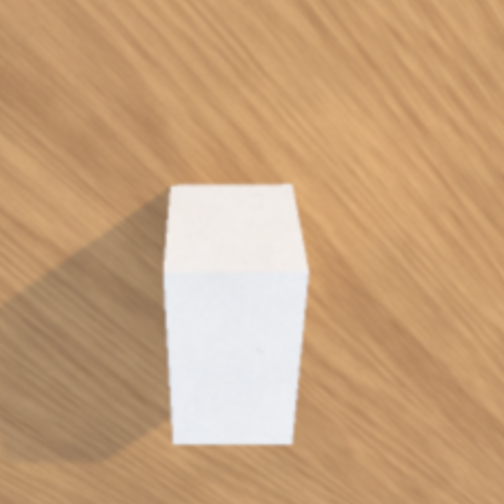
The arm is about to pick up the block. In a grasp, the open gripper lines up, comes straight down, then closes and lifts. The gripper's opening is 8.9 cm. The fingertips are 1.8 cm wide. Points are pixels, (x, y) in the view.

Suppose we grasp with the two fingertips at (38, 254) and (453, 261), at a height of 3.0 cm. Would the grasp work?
Yes
